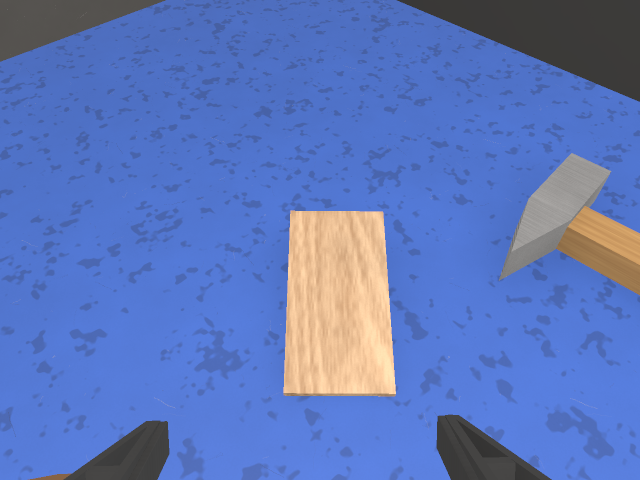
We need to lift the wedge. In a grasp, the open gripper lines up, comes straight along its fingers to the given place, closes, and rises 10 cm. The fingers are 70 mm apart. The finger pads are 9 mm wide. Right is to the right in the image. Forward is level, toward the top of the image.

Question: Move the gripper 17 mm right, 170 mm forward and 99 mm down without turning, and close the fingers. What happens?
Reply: It's held firmly, and lifts cleanly.

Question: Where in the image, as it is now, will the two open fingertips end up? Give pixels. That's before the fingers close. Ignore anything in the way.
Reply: (281, 222) and (395, 221)

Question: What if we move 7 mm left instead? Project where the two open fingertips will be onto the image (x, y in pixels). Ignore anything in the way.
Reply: (140, 436) and (408, 431)

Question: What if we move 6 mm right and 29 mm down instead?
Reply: (208, 473) and (439, 467)

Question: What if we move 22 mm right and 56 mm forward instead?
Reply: (266, 268) and (476, 265)
